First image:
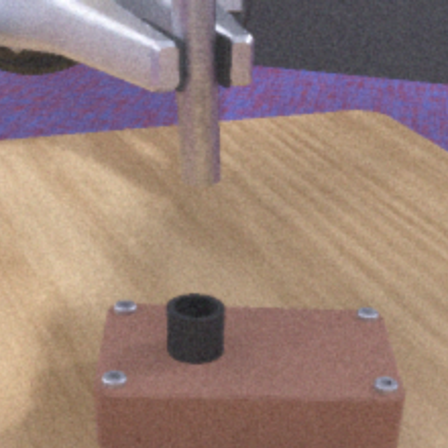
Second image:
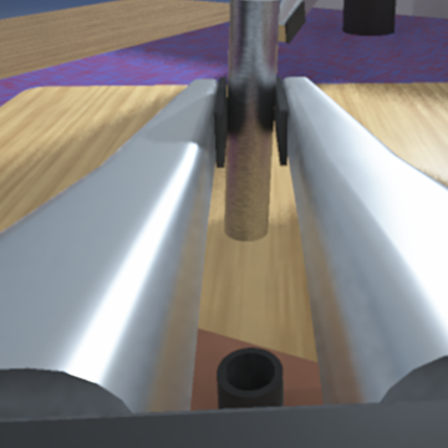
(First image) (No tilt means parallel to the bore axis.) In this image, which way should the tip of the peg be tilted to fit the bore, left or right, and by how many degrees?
Left, 3 degrees

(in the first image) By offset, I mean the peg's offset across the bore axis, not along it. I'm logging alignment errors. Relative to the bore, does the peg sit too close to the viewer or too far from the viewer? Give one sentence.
It sits too close to the viewer.

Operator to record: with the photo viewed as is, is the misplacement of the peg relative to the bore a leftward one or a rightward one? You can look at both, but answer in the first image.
Rightward

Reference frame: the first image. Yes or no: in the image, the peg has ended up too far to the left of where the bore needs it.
No
